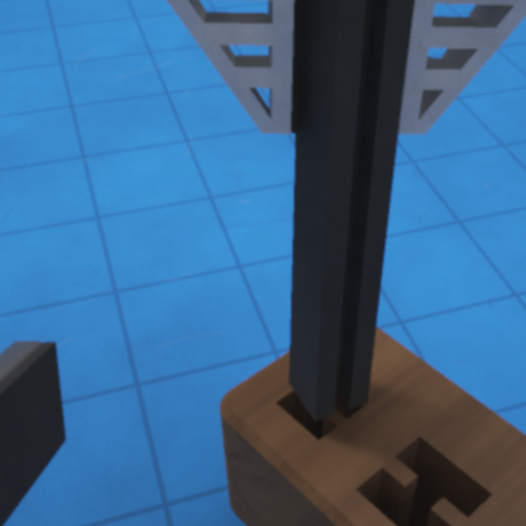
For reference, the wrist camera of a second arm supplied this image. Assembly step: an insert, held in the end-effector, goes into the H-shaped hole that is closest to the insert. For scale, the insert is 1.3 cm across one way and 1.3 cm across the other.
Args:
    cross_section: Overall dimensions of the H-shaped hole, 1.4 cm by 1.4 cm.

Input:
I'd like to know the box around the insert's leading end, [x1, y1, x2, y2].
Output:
[291, 367, 364, 420]
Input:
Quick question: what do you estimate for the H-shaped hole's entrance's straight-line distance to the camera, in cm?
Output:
17.2 cm
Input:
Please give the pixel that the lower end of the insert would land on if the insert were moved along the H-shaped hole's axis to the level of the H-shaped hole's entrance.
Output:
(327, 400)
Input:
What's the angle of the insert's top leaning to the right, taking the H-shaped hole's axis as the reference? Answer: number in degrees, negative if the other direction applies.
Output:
1
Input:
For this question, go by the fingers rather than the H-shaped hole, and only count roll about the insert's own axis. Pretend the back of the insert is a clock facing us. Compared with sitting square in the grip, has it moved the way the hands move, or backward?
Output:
It has moved backward, 22°.
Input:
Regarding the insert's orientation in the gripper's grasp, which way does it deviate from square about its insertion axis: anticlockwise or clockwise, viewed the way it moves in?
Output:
Anticlockwise
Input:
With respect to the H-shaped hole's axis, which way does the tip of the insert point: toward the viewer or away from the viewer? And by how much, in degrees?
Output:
toward, 6°
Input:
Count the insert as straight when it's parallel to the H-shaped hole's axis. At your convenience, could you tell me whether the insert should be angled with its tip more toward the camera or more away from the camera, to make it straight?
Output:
Away
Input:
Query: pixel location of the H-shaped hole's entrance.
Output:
(320, 404)
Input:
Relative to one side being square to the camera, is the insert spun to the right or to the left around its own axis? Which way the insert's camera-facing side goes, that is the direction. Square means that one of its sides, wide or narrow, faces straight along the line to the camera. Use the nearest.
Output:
right
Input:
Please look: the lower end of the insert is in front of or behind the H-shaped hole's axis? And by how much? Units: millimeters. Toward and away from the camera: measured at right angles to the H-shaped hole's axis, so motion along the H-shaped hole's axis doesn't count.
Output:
behind, 1 mm
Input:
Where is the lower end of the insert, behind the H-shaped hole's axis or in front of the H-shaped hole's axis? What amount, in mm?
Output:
behind, 1 mm
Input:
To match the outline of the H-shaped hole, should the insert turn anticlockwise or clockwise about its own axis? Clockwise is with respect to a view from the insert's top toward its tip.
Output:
anticlockwise
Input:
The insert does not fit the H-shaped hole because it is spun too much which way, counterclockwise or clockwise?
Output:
clockwise
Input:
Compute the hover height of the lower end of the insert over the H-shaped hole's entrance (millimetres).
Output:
3 mm
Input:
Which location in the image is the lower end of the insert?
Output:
(327, 392)
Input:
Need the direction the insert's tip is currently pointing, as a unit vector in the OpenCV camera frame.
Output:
[-0.05, 0.79, 0.61]
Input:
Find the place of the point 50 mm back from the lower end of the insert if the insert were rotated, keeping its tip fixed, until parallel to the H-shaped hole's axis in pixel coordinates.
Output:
(336, 210)
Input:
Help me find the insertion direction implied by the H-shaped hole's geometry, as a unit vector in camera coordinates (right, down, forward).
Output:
[-0.03, 0.72, 0.70]
